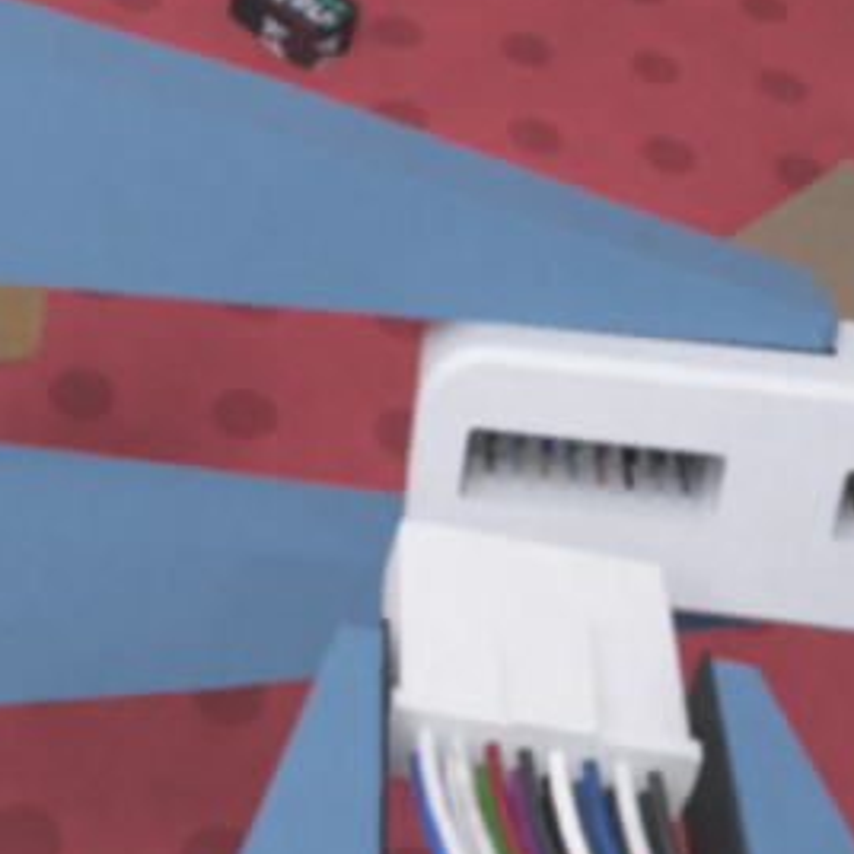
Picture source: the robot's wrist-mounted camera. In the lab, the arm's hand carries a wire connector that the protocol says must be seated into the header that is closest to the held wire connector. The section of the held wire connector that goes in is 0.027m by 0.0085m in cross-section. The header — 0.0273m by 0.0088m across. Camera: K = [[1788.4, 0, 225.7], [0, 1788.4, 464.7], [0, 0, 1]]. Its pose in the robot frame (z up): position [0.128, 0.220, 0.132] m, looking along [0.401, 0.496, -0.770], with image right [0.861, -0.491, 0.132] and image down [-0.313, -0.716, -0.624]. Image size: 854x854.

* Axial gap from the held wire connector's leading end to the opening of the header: 13.4 mm
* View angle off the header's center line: 28°

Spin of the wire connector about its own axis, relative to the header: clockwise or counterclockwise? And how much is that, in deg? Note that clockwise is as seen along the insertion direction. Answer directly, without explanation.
Clockwise, 7°

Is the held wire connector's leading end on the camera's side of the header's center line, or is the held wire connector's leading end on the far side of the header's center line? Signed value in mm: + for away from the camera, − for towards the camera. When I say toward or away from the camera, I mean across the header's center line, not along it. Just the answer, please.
3.1

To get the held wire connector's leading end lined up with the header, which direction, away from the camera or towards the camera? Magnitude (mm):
Towards, 3.1 mm
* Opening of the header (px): (590, 477)
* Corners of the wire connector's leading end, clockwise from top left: (402, 517), (665, 564), (639, 623), (383, 577)
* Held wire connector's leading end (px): (522, 571)
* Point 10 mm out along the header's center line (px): (596, 523)

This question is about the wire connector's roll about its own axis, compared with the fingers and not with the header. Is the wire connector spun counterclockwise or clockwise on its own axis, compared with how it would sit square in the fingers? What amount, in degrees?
Clockwise, 6°

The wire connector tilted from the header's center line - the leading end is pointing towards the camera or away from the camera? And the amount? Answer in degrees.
Towards, 12°
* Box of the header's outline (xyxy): [457, 425, 728, 527]

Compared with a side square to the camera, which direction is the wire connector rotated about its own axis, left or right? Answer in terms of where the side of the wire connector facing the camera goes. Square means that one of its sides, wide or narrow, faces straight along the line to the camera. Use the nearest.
Right
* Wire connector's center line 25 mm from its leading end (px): (535, 758)
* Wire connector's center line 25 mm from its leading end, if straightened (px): (528, 715)
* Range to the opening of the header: 19.4 cm

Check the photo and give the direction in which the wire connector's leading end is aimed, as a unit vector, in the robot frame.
[0.58, 0.80, -0.19]

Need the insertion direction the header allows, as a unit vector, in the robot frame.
[0.60, 0.70, -0.37]
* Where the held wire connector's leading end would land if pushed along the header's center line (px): (520, 507)
